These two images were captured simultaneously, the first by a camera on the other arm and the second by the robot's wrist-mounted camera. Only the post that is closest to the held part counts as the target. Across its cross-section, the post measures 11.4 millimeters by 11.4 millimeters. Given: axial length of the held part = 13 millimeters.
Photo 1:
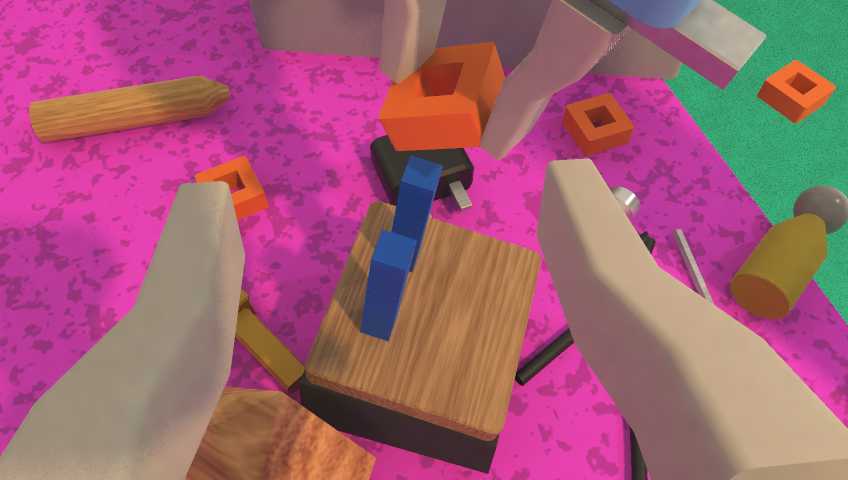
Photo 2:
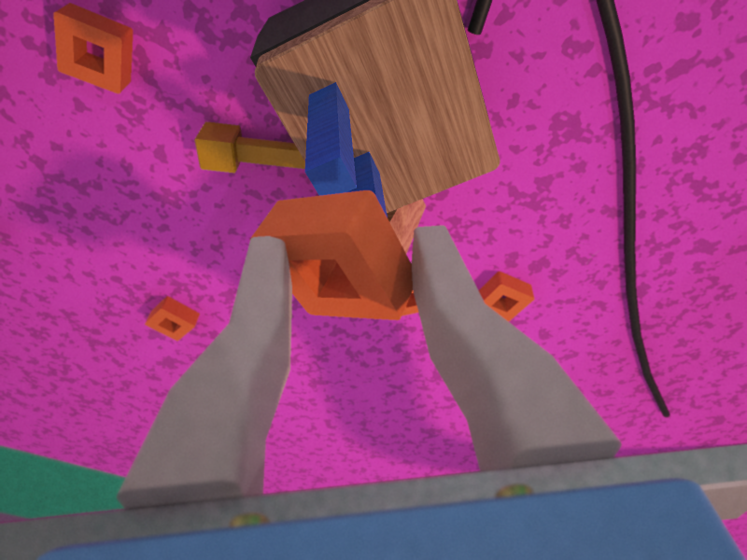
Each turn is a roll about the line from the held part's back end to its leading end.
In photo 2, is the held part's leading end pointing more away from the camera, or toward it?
away

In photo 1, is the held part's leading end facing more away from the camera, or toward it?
away

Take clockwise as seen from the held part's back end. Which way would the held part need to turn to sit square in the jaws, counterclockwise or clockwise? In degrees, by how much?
clockwise, 28°

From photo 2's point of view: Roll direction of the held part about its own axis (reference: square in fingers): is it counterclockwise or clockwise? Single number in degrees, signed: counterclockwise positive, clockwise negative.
28

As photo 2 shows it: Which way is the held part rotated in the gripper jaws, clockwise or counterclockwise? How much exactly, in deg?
counterclockwise, 28°

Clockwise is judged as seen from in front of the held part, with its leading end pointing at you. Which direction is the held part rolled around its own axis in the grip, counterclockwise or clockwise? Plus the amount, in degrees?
clockwise, 28°
